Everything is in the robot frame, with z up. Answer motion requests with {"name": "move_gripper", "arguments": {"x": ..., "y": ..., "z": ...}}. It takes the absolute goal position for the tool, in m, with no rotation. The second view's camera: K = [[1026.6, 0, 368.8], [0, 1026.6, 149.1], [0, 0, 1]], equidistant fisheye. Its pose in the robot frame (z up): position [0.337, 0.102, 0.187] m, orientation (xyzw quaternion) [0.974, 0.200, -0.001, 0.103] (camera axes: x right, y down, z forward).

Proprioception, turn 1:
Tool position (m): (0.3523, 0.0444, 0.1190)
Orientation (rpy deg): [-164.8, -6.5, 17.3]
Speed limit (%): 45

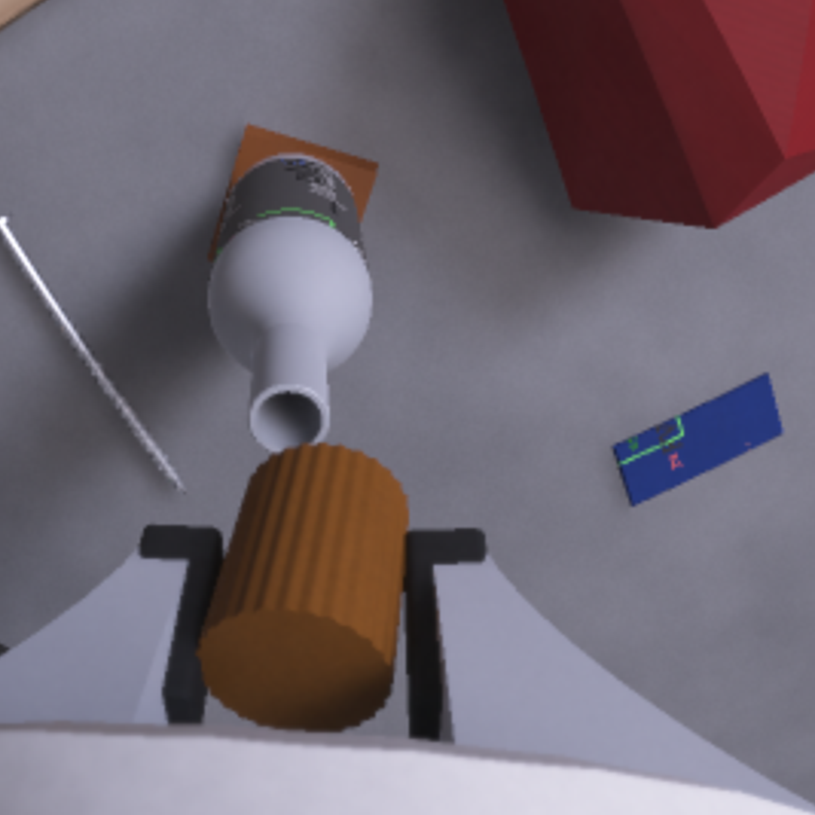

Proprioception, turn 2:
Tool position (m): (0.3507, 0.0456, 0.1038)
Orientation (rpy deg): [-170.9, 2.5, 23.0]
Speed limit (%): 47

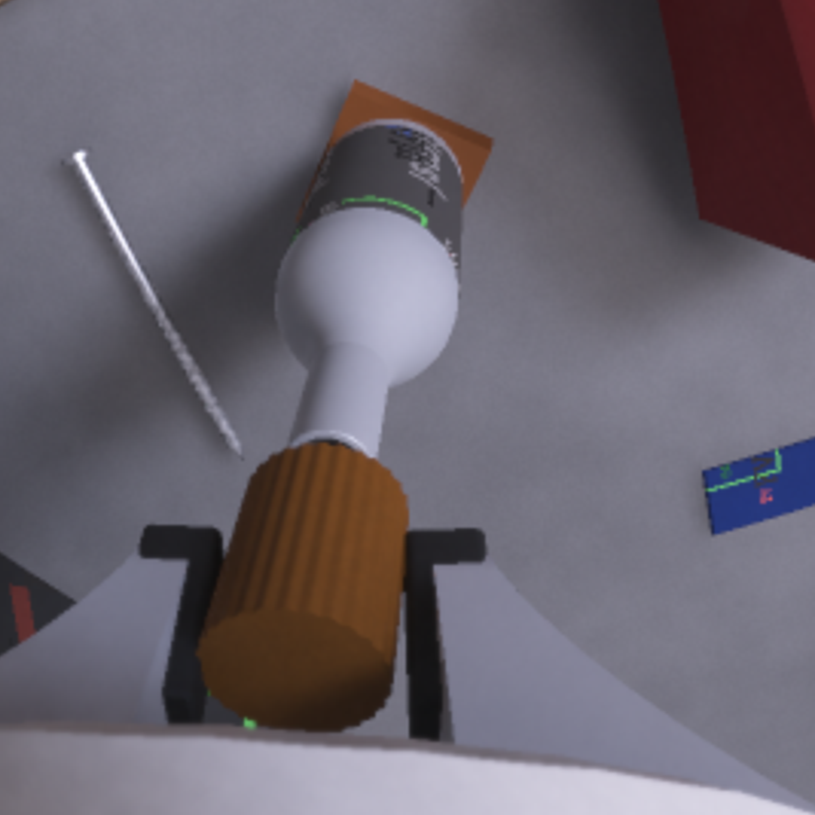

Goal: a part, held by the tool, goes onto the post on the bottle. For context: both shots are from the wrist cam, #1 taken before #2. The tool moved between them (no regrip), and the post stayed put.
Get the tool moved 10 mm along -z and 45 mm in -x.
{"name": "move_gripper", "arguments": {"x": 0.3057, "y": 0.0456, "z": 0.0938}}
